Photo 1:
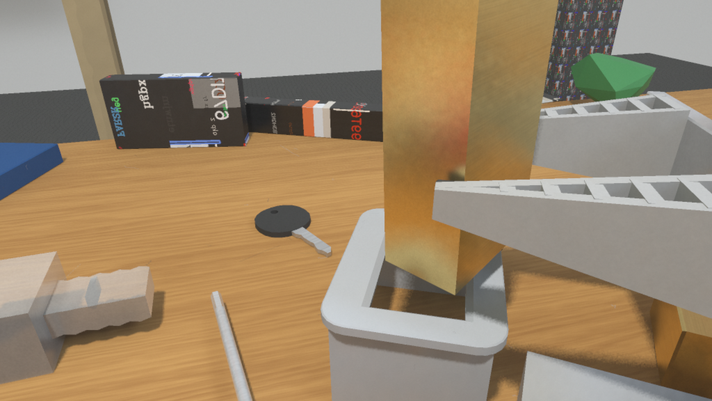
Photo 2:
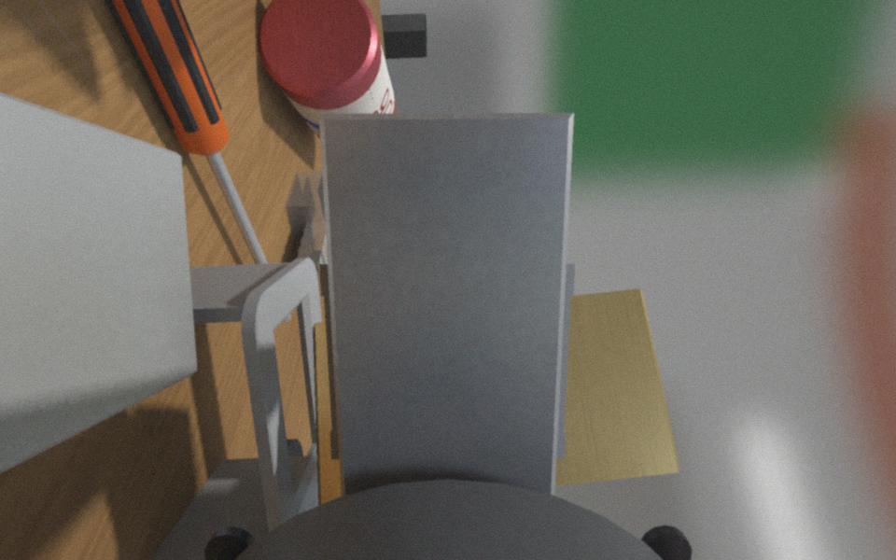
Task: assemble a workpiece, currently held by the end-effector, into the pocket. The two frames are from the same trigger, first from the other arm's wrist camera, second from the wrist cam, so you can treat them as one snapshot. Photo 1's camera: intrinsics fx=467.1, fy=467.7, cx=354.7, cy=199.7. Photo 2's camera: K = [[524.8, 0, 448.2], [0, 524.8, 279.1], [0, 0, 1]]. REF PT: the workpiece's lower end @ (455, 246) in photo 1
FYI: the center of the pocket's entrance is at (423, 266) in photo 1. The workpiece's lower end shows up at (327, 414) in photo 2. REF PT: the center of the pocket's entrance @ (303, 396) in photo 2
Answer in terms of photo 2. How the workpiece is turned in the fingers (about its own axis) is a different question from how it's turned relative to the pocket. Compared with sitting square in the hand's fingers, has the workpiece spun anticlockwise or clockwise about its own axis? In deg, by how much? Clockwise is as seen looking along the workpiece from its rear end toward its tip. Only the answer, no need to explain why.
30° clockwise

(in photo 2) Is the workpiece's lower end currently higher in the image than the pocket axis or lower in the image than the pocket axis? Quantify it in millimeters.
5 mm lower

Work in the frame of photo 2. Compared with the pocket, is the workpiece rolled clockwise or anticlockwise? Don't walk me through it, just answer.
clockwise

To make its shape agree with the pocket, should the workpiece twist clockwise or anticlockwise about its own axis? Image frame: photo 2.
anticlockwise

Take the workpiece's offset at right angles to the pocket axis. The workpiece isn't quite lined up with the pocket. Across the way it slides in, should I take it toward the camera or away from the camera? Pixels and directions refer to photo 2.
away

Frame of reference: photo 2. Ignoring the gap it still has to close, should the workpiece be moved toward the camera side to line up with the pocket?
No

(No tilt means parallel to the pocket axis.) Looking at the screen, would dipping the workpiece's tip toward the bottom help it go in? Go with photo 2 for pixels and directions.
No
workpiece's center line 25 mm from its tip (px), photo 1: (461, 173)
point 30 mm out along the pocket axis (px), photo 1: (429, 179)
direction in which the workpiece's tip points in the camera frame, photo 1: [0.05, 0.86, 0.50]
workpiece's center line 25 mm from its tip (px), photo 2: (434, 403)
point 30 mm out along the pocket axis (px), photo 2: (423, 391)
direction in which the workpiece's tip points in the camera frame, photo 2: [-0.99, 0.10, -0.01]
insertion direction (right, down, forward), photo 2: [-1.00, 0.04, 0.00]
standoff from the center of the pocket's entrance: 8 mm
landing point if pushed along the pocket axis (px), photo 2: (293, 416)
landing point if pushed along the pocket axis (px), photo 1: (453, 268)
